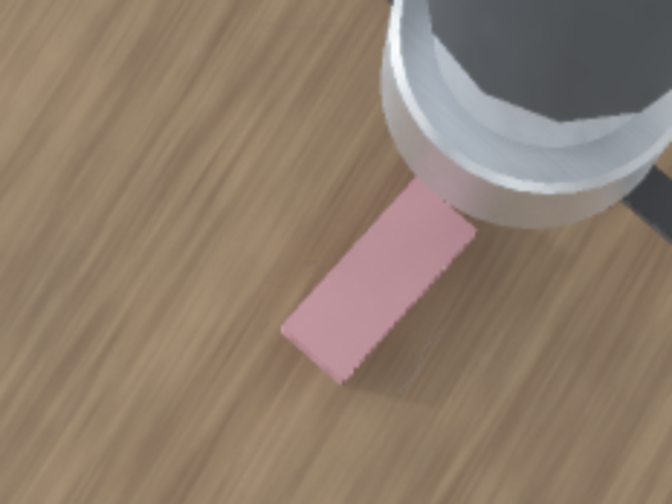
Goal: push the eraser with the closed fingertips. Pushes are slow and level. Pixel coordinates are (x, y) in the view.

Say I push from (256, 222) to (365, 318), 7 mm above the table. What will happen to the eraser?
It slides, and turns counterclockwise by about 40° (seen from above).
